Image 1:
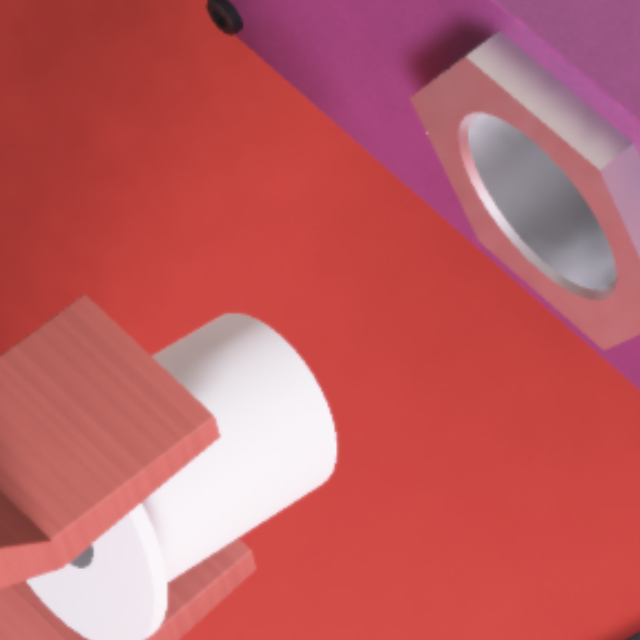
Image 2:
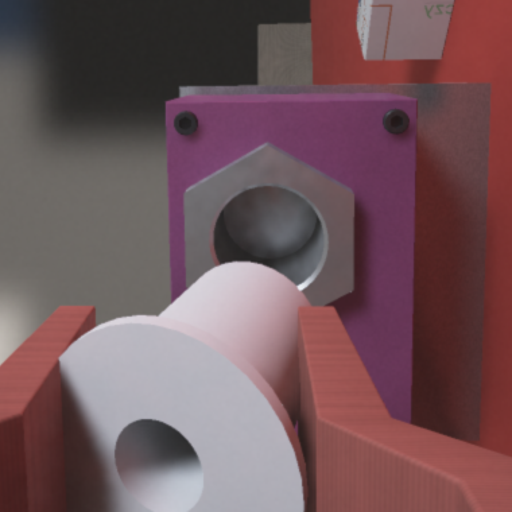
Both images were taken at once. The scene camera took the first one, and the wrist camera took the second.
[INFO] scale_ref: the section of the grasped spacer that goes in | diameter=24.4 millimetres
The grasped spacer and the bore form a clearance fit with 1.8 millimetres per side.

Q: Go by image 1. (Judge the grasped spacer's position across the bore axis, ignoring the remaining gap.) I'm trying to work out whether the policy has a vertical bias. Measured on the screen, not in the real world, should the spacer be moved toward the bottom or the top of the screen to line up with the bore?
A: Bottom
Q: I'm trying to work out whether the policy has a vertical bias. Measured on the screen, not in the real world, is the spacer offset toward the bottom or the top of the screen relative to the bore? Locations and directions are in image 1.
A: Top
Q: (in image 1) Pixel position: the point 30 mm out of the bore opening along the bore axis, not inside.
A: (364, 345)
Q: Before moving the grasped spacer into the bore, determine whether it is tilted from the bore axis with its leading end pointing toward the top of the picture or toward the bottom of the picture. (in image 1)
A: down
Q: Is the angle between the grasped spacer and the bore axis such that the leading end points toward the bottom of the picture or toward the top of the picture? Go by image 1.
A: down
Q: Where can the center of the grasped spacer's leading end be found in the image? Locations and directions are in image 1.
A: (269, 401)
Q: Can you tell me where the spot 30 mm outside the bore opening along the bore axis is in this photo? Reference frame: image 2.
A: (265, 290)
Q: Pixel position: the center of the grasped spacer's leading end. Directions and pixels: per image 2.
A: (249, 332)
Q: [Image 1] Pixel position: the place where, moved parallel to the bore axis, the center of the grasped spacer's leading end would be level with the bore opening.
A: (530, 192)
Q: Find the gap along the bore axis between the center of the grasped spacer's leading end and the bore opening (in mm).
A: 45
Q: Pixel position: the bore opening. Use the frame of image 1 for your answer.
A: (536, 207)
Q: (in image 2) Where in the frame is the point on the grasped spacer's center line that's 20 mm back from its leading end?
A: (203, 400)
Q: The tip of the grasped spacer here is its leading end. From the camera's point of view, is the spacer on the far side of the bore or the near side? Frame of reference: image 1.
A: The near side
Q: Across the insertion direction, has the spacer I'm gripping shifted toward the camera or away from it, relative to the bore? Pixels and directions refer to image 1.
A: It has shifted toward the camera.
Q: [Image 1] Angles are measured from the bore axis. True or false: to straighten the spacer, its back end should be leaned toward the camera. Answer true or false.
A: false
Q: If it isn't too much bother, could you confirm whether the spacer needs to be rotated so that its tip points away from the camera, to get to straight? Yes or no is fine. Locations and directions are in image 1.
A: No
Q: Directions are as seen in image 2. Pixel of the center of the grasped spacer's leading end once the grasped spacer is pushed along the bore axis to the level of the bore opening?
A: (259, 245)
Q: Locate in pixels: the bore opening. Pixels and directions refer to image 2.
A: (268, 241)
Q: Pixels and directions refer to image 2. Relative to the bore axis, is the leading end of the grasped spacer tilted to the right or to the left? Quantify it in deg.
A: 15° right
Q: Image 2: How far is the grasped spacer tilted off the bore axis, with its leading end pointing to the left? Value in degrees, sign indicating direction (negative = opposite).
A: -15
